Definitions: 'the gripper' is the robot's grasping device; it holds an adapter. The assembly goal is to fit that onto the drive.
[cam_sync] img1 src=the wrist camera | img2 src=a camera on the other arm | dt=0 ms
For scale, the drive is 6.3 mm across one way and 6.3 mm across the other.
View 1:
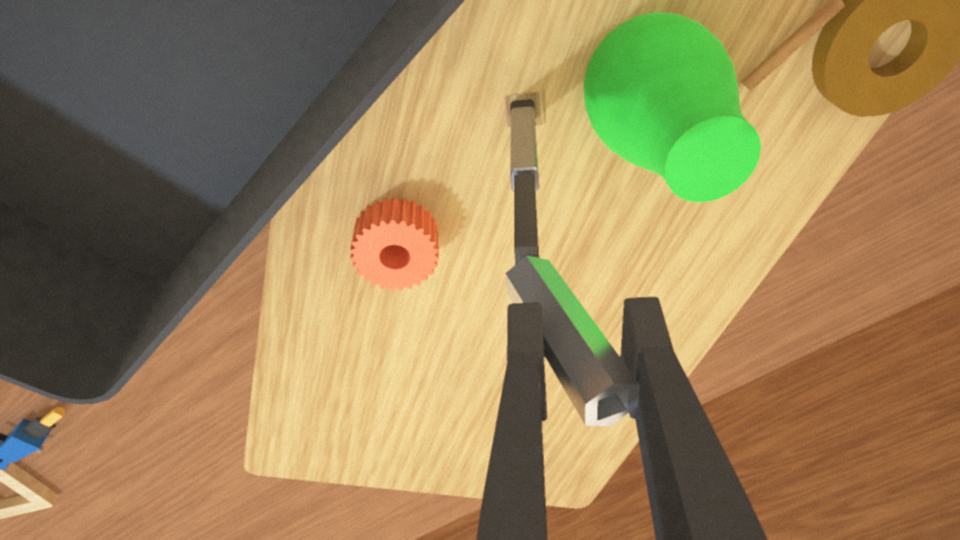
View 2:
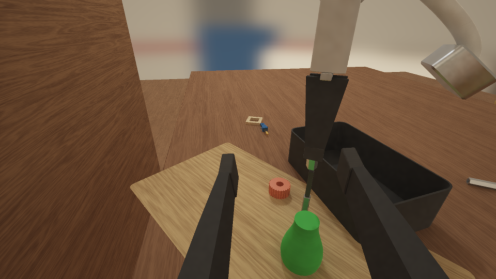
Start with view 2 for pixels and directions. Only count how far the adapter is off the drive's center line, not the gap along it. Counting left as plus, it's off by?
1.2 mm
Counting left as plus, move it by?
-1.2 mm
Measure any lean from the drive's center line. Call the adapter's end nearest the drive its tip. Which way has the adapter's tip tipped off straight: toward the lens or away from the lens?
Away from the lens, by 21.6°.
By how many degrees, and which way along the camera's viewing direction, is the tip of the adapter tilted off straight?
21.6° away from the camera
